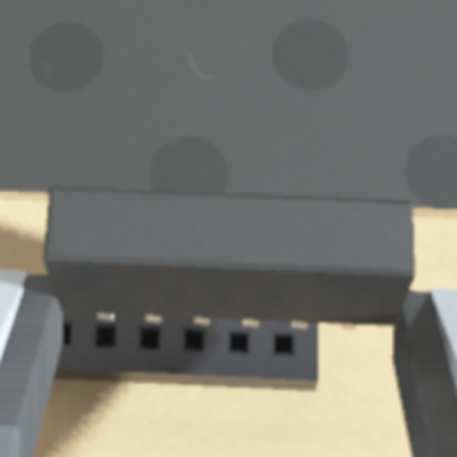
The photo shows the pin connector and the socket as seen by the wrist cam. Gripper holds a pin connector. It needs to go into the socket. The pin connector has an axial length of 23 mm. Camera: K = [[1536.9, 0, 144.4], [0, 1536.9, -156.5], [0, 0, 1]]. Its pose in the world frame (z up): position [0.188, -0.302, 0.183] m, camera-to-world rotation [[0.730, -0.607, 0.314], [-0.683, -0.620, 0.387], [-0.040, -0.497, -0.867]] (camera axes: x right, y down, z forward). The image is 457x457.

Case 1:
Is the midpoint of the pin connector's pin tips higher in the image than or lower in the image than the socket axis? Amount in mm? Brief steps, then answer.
Bottom at [226, 317], socket at [172, 338]
Gap along the axis ≈ 10.3 mm
Pushed straight in, it lands at [225, 347]
Its miss has a component of 9.8 px down in the image
Scale that way ≈ 13.11 px/mm
Offset = 9.8 / 13.11 = 0.7 mm
Answer: 0.7 mm lower
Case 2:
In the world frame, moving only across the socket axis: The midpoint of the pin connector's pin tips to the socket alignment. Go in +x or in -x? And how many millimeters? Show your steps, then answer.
Move right ≈ -4.2 mm, along [0.73, -0.68, 0.00]
Move down in the image ≈ -0.7 mm, along [-0.68, -0.73, 0.00]
x: -4.2 × 0.73 + -0.7 × -0.68 = -2.6 mm
Answer: 2.6 mm -x
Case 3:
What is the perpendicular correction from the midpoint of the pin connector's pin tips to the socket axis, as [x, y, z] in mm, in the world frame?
[-2.5, 3.4, 0.0]
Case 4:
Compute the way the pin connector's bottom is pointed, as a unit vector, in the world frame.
[0.00, 0.00, -1.00]
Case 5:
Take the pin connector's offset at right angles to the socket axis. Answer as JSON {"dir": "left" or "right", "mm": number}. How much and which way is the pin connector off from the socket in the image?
{"dir": "right", "mm": 4.2}
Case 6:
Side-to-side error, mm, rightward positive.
4.2 mm
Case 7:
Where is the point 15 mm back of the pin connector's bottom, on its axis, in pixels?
[228, 263]
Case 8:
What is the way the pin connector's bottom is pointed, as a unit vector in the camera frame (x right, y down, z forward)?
[0.04, 0.50, 0.87]
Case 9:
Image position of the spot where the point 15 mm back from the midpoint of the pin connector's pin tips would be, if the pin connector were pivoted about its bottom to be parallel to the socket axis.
[228, 263]
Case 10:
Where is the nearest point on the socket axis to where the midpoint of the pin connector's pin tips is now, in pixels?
[168, 307]
